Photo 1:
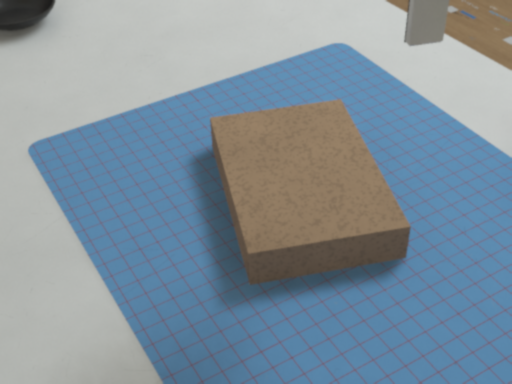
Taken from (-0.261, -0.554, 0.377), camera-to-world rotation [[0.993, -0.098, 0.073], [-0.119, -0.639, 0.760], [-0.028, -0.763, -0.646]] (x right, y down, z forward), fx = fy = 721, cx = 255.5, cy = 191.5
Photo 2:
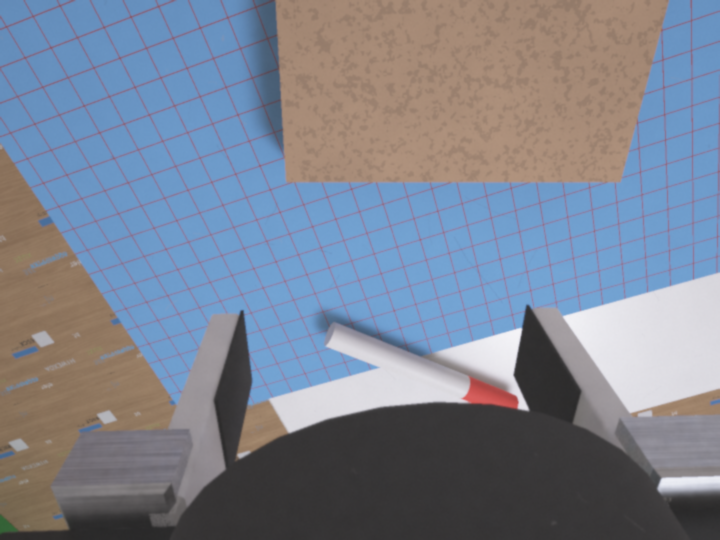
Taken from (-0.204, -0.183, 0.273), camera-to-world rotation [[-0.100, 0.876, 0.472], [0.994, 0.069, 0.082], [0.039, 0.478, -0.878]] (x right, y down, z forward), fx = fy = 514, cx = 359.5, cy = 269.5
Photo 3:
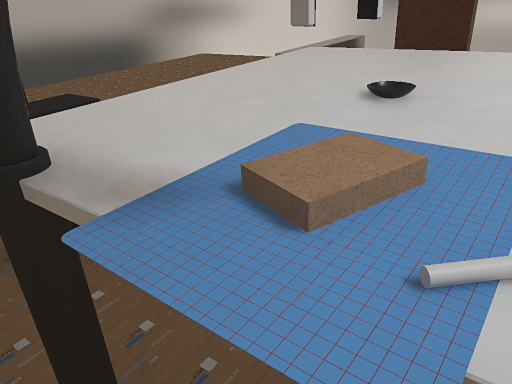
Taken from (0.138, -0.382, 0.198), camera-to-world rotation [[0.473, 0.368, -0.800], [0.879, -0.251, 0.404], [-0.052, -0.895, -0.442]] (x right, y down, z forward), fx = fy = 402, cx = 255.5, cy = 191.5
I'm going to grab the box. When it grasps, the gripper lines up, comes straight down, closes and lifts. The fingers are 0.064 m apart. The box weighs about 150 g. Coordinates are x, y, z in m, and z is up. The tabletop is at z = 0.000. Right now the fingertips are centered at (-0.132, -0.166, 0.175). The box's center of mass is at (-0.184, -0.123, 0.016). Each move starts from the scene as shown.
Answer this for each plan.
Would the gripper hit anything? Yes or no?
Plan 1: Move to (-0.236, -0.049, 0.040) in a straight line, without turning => No
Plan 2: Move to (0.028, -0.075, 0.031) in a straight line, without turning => No
